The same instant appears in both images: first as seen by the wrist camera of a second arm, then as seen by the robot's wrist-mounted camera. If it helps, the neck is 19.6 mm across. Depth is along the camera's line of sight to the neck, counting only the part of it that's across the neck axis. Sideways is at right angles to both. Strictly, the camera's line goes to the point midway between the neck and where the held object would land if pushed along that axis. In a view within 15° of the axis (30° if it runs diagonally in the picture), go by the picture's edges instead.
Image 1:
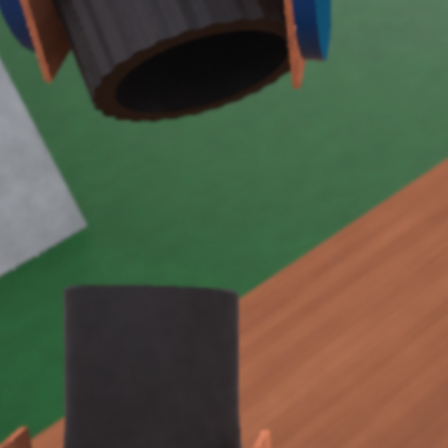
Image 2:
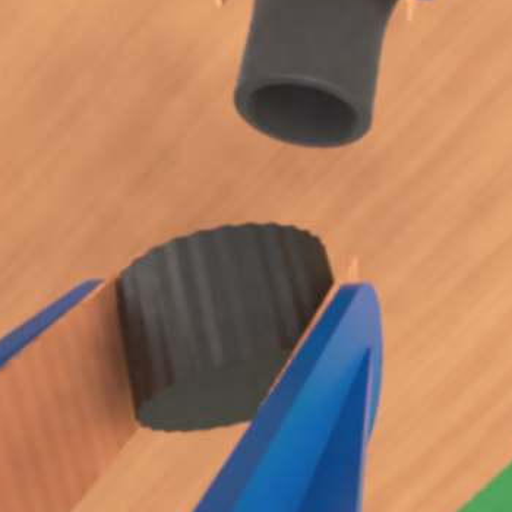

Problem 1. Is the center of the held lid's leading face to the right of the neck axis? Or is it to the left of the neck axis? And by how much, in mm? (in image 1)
5.8 mm right
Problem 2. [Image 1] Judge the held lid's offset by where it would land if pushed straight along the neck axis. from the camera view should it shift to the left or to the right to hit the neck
to the left
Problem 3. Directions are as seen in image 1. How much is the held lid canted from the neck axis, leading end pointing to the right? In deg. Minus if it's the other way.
20
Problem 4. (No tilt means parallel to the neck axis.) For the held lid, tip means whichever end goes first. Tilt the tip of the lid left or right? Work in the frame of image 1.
Left
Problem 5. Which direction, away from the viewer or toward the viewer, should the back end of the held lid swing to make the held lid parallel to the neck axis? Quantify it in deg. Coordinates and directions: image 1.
7° toward
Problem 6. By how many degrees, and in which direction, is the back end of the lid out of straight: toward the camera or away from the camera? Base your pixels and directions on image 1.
7°, away from the camera
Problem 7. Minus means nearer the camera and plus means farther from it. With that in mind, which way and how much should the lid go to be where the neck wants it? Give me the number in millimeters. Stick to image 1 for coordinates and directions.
+2.2 mm
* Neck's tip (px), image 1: [153, 289]
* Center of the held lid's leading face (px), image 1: [204, 74]
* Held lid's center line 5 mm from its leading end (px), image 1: [188, 33]
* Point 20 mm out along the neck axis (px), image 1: [152, 118]
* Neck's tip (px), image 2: [303, 115]
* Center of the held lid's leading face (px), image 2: [226, 272]
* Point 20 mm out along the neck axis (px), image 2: [280, 239]
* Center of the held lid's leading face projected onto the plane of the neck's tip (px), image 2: [259, 112]
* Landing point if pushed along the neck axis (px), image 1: [205, 289]
